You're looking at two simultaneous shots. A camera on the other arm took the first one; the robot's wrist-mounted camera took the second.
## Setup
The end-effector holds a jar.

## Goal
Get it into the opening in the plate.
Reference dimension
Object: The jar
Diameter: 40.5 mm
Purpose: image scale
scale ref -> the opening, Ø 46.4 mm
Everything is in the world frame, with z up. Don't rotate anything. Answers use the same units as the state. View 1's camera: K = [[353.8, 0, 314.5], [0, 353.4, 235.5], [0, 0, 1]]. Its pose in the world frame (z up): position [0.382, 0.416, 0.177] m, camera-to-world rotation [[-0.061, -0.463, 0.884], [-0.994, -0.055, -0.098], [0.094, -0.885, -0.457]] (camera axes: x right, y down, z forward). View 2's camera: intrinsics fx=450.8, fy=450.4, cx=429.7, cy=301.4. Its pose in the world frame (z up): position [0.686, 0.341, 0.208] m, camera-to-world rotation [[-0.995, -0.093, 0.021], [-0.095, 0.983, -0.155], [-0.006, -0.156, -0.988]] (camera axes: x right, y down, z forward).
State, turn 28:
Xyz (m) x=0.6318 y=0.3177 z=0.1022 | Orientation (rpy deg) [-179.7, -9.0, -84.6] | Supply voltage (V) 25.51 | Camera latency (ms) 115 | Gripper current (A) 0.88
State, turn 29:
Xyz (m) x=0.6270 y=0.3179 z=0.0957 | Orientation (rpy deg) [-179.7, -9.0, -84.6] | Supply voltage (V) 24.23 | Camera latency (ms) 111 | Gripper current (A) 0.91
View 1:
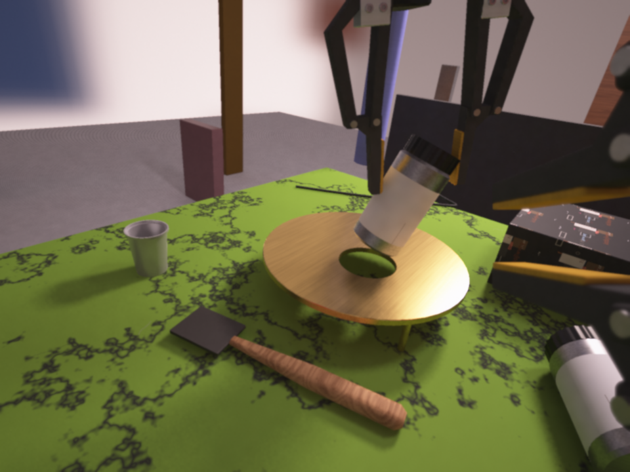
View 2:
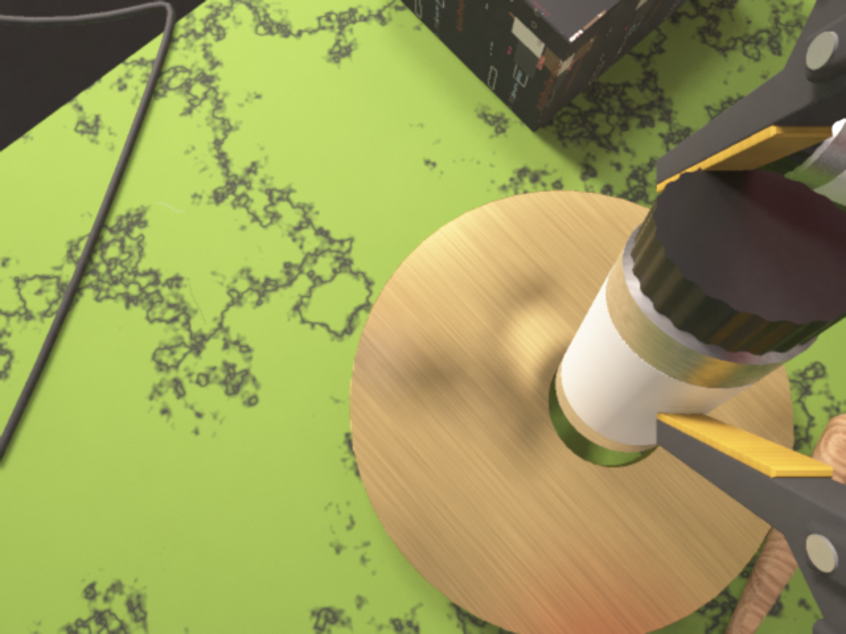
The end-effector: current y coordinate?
0.3179 m
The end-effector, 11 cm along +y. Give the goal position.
x=0.6270 y=0.4279 z=0.0957
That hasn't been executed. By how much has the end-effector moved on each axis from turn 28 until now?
x=-0.0048 y=0.0002 z=-0.0065
